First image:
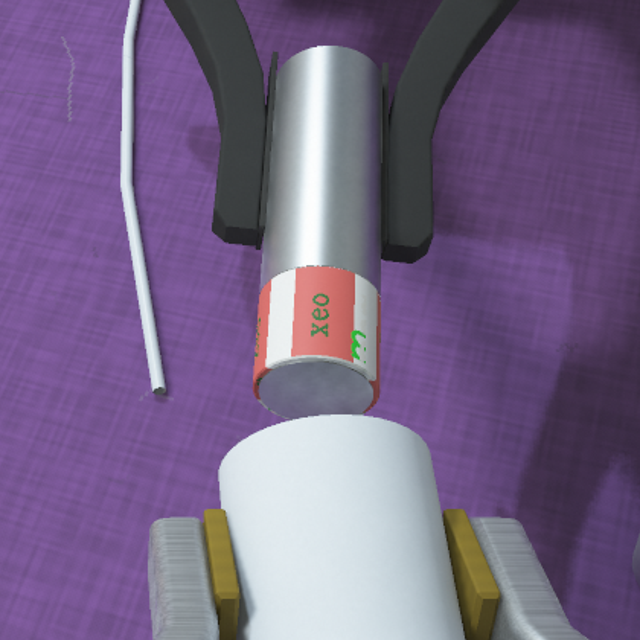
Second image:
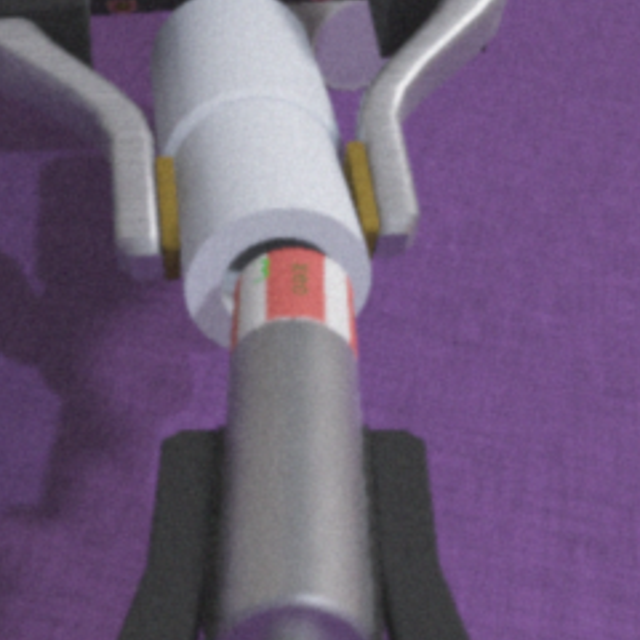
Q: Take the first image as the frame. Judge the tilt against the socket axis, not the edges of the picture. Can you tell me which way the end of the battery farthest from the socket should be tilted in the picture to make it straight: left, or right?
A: Left
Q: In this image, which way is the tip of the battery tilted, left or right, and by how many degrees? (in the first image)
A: Left, 8 degrees
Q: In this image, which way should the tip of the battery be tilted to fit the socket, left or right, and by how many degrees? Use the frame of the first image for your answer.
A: Right, 8 degrees
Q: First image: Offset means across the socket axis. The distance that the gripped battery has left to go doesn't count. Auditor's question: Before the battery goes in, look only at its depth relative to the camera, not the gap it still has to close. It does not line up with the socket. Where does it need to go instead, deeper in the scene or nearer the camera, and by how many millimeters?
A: Deeper in the scene, 4.2 mm
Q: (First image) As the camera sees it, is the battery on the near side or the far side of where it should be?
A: the near side
